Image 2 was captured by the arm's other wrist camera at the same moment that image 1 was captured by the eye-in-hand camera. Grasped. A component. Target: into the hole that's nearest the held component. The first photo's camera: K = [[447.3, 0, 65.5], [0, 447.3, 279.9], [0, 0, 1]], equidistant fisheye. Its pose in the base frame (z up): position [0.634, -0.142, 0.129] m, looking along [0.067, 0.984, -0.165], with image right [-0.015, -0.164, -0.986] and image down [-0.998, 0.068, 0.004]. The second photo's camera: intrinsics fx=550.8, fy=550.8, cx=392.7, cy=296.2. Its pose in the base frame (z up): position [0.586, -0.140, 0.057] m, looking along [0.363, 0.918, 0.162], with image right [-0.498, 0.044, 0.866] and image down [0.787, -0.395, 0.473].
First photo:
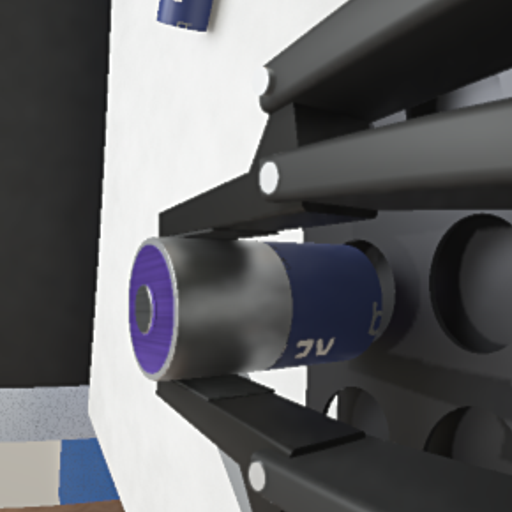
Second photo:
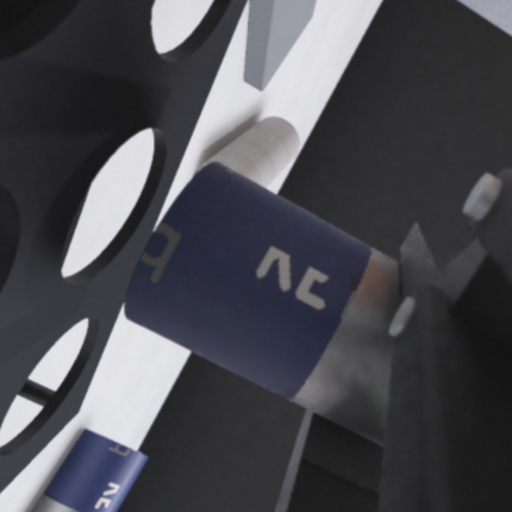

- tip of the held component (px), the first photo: (342,302)
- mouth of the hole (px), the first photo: (355,292)
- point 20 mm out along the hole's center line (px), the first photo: (310,294)
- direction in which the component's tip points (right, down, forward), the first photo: [0.99, 0.00, 0.16]
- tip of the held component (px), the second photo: (174,240)
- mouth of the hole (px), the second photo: (119,207)
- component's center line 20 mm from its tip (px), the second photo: (273,291)
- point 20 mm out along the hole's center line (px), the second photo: (214,257)
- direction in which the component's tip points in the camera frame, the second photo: [-0.87, -0.47, -0.16]
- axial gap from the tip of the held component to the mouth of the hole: 13.5 mm
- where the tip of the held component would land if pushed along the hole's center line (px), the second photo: (105,203)
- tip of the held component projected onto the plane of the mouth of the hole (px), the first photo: (371,301)

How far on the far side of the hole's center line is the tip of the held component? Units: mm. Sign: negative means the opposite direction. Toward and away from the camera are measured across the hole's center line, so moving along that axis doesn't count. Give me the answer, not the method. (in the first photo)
-6.8

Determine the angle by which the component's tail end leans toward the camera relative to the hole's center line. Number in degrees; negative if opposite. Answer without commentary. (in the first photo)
0

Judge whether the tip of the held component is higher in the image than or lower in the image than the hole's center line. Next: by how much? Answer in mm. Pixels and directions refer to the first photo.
lower, 2.7 mm
